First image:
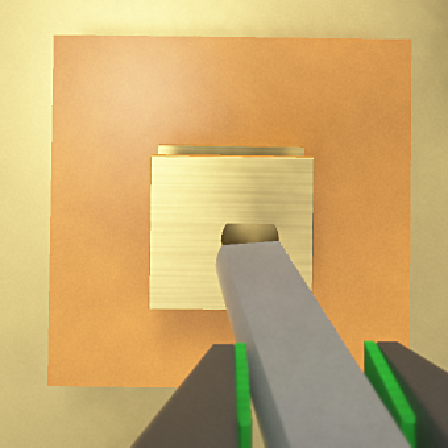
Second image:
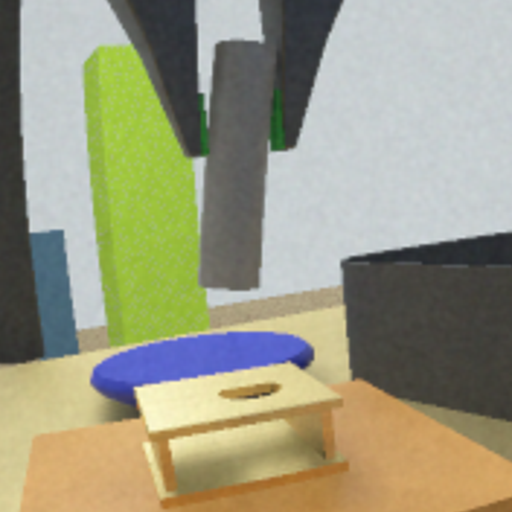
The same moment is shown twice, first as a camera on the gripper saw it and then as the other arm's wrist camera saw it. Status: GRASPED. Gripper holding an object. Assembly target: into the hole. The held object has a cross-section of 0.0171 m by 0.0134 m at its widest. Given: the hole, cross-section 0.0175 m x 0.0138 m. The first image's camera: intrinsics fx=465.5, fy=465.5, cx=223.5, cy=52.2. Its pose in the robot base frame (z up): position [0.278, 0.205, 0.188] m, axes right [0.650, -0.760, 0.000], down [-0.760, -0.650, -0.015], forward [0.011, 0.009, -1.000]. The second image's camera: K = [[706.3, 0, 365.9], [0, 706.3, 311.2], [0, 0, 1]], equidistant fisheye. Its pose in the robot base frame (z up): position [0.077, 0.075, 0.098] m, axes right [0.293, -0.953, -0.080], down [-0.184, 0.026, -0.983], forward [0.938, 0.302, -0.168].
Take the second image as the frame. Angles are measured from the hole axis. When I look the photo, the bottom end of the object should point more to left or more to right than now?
right
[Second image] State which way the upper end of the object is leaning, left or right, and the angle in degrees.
Right, 8.8 degrees
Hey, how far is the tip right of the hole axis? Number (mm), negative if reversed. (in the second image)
-3
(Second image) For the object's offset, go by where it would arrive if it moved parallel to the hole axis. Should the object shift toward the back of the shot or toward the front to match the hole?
Toward the front
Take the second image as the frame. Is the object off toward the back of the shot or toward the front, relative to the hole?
Toward the back
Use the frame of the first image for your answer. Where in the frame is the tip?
[250, 263]
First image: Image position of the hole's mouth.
[250, 240]
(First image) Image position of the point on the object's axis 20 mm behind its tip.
[271, 310]
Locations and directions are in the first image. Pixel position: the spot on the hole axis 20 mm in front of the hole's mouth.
[254, 270]
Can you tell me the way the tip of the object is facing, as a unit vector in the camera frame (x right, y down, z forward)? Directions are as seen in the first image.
[-0.15, -0.02, 0.99]
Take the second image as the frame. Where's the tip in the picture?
[228, 286]
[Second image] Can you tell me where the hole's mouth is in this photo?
[250, 390]
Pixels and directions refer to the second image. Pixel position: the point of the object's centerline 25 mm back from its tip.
[234, 194]
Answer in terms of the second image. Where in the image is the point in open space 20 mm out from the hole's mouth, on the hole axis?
[241, 318]
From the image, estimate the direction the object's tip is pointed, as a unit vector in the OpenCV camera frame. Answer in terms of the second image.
[-0.07, 0.99, 0.14]
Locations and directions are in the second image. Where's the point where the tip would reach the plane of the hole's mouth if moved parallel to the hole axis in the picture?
[240, 386]
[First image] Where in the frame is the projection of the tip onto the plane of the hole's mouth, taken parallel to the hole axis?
[245, 222]
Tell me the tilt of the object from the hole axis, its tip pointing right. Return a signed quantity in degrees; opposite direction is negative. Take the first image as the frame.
-8.3
